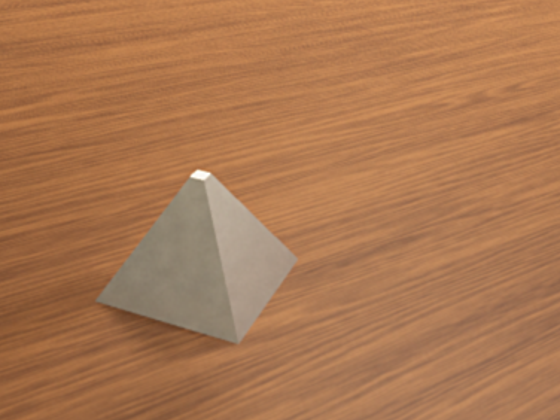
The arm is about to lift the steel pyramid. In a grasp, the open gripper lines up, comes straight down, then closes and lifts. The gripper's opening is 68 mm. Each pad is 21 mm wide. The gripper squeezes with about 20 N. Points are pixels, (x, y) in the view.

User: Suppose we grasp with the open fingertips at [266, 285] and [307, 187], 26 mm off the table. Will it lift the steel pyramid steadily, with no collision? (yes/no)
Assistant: no
